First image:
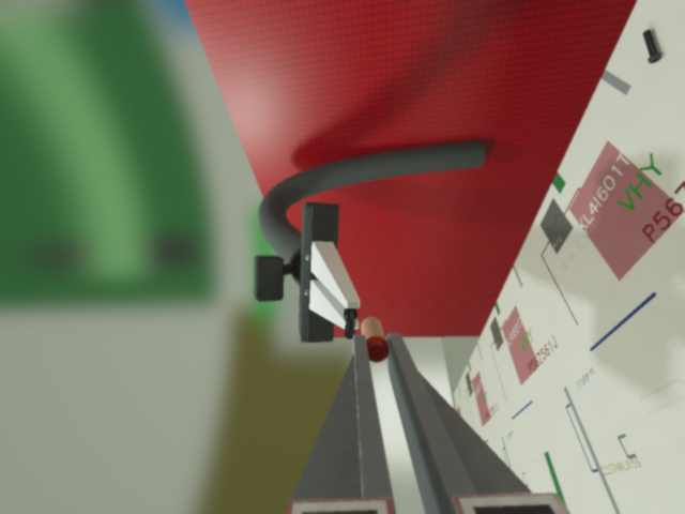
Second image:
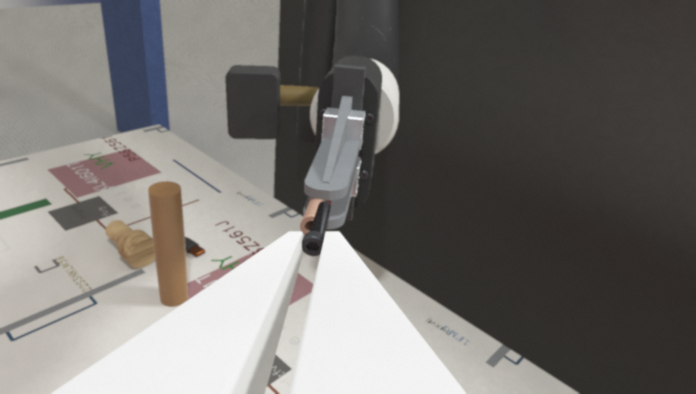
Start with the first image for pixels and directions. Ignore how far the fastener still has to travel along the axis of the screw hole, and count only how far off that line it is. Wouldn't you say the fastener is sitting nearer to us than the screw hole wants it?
No

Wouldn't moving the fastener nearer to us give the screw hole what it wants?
Yes

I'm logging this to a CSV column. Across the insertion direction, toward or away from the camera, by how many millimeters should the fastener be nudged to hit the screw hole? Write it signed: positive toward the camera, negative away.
3.5

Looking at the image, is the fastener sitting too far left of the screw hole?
Yes

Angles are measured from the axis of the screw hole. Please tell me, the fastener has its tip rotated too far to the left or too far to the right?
Too far to the left.
